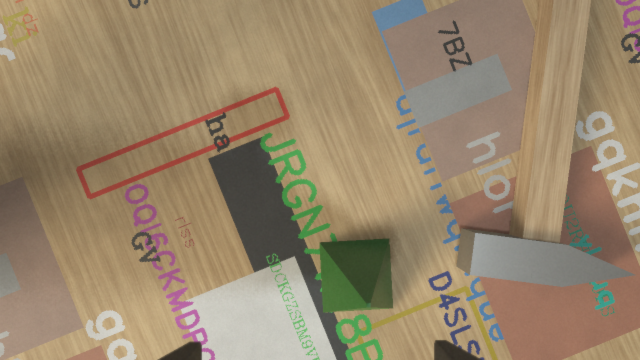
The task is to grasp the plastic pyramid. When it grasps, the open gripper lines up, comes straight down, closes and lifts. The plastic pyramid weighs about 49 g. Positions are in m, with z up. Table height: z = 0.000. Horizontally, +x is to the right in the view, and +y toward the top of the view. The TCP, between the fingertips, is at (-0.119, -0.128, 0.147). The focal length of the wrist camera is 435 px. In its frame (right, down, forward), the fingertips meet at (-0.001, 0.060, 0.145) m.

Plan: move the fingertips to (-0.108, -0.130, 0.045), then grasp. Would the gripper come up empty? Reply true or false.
false

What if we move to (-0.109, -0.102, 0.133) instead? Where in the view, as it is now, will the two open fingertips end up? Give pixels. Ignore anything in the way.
(238, 273) and (450, 272)
